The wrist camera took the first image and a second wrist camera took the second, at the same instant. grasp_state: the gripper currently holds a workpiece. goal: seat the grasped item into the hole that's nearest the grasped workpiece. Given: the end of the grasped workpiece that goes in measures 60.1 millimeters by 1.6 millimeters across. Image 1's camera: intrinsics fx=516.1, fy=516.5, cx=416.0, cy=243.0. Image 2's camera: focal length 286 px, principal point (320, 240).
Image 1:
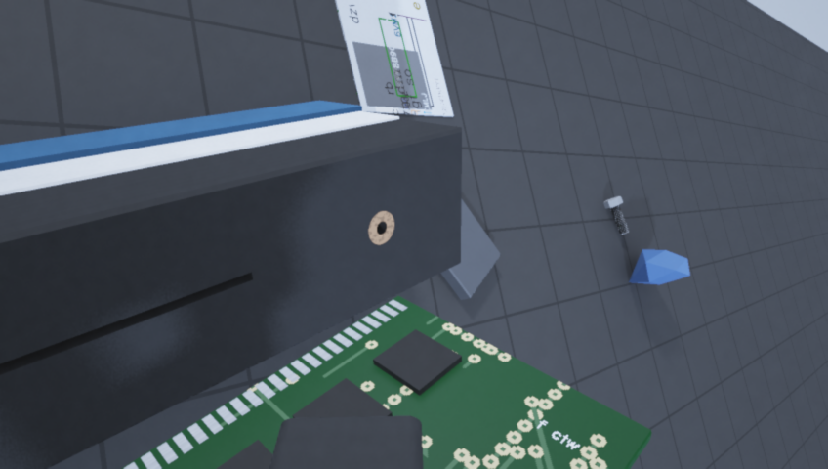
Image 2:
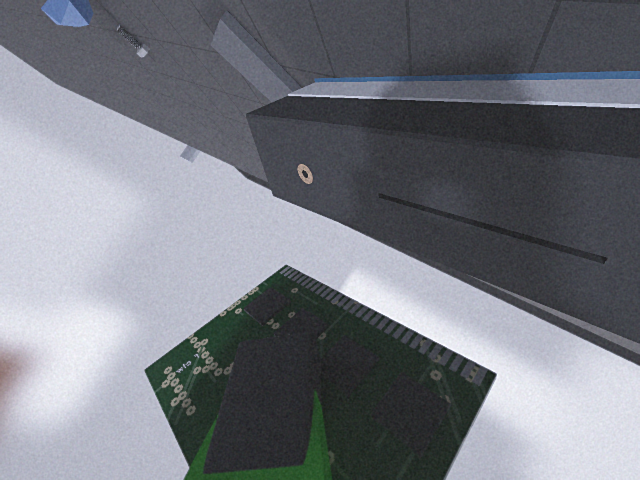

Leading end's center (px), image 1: (246, 394)
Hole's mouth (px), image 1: (103, 331)
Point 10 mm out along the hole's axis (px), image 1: (122, 352)
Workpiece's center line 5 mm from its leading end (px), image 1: (264, 412)
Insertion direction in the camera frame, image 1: [-0.71, -0.26, 0.65]
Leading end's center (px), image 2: (361, 304)
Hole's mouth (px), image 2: (466, 220)
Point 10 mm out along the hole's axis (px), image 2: (449, 239)
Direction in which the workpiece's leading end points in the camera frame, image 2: [0.69, -0.52, 0.50]
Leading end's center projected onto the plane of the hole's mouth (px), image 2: (439, 220)
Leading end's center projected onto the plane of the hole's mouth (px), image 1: (143, 302)
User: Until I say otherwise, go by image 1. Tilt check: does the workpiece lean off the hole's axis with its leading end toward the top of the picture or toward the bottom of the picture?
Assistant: Up
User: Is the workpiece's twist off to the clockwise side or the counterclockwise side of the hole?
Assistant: counterclockwise
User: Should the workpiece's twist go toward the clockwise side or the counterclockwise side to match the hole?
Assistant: clockwise
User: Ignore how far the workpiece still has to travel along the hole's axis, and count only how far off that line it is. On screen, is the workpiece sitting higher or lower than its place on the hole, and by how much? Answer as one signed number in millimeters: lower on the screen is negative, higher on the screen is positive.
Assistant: +3.0 mm
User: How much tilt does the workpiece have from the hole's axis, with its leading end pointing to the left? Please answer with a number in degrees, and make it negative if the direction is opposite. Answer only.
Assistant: 0
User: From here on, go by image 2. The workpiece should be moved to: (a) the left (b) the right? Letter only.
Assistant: b
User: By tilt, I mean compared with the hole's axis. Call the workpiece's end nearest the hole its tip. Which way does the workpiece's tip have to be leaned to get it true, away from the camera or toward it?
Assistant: Toward
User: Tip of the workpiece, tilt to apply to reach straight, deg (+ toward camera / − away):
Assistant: 3°
